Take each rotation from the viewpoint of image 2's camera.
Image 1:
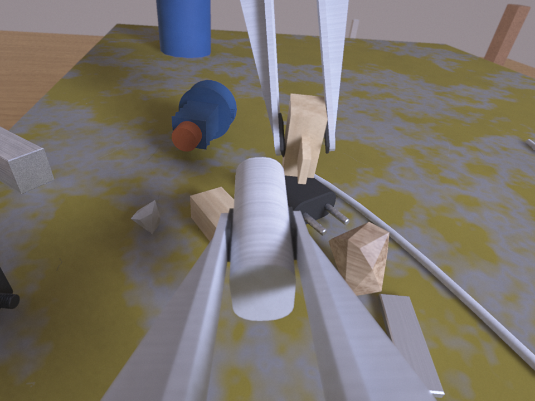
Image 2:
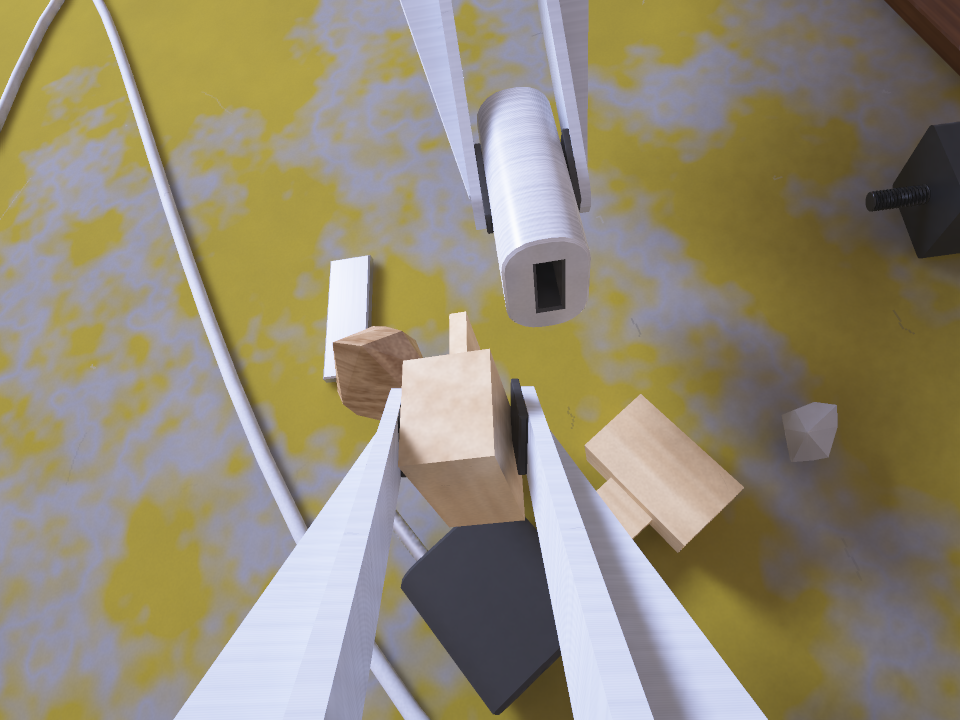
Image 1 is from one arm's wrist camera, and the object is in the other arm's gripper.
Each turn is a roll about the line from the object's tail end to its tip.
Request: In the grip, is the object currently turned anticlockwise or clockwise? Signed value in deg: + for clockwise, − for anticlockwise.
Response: -13
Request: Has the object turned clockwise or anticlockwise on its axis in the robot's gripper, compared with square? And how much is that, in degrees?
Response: anticlockwise, 13°
